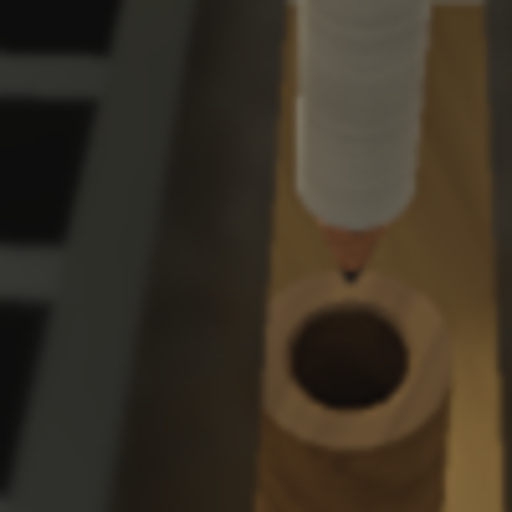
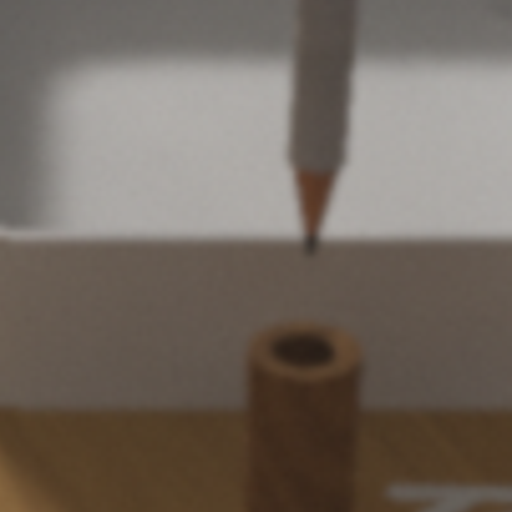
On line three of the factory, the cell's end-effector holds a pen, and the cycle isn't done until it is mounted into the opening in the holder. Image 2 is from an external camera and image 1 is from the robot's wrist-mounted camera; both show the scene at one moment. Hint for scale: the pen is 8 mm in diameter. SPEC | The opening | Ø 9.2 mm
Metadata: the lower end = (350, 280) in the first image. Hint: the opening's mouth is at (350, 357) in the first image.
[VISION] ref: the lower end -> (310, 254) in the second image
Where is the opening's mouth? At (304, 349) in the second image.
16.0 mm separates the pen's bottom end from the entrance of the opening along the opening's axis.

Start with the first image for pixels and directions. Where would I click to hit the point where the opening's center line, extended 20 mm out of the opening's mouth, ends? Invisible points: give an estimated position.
(350, 234)

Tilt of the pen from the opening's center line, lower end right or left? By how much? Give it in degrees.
Left, 1°

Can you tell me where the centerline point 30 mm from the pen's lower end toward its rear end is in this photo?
(362, 52)

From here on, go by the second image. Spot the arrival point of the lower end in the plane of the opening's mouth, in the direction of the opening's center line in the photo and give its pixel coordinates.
(305, 355)

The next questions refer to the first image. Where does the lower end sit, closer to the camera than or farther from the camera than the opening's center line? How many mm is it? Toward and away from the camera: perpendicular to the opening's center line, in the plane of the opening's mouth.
Closer, 1.7 mm

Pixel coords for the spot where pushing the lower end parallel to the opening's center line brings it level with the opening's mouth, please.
(350, 376)

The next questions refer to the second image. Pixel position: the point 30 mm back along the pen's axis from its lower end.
(324, 51)
